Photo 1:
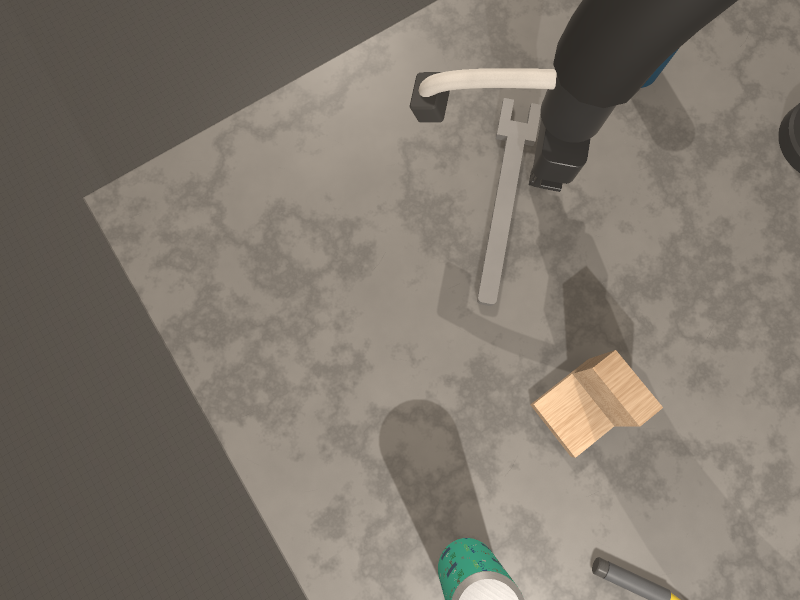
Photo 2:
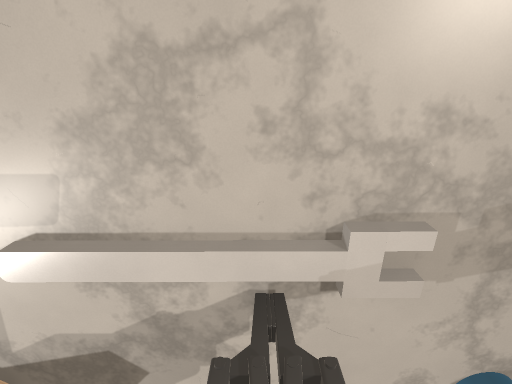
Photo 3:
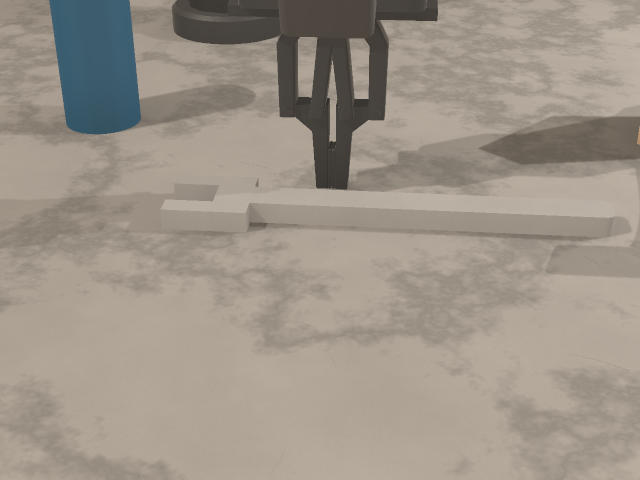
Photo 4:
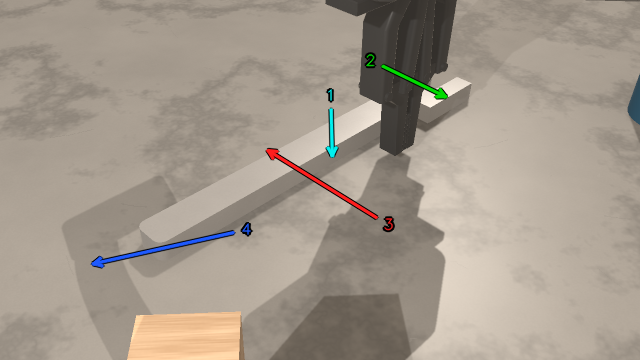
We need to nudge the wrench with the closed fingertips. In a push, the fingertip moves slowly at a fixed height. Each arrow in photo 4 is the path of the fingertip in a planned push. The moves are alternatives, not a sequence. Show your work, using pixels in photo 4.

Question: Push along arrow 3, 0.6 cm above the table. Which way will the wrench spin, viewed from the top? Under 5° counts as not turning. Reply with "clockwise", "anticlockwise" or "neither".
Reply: Center of mass: (336, 139)
Path: (376, 217) to (268, 150)
Looking along the push, its line passes 3.4 cm left of the center of mass.
Pushing on the left turns it clockwise.
Answer: clockwise

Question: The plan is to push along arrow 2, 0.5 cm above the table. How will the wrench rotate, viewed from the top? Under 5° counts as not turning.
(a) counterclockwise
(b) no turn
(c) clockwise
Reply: Center of mass: (336, 139)
Path: (383, 66) to (445, 96)
Looking along the push, its line passes 8.3 cm left of the center of mass.
Pushing on the left turns it clockwise.
Answer: c
